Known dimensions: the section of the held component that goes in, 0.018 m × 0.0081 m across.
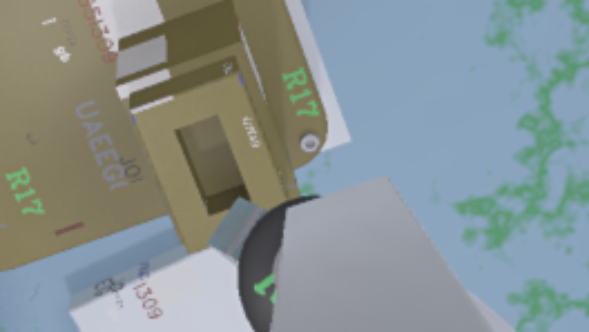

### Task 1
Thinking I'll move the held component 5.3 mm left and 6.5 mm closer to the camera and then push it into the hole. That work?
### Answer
Not yet. That move goes the wrong way. Tilt the held component's tail end 28 degrees left and 2 degrees farther from the camera, pivoting on its leading end. Roll it 27 degrees clockwise, as seen from its tail end. Move the held component 5.3 mm left and 6.5 mm farther from the camera. Then push it straight in.

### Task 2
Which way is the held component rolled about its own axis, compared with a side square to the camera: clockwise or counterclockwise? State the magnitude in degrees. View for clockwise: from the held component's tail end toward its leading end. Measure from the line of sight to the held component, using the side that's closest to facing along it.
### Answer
9 degrees clockwise

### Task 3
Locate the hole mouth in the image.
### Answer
[213, 166]

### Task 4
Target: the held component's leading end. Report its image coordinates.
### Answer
[259, 250]

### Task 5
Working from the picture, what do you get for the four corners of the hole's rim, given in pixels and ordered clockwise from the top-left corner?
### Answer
[174, 130], [217, 114], [251, 201], [208, 216]

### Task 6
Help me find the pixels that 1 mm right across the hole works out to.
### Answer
5.5

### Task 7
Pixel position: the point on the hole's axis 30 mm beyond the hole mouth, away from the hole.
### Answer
[222, 236]

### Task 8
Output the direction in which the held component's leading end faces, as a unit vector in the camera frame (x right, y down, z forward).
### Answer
[-0.47, -0.16, 0.87]

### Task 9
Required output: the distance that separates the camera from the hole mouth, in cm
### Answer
25.1 cm

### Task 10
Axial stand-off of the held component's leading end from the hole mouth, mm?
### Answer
50.2 mm

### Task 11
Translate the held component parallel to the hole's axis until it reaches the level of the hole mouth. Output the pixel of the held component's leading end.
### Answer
[237, 128]
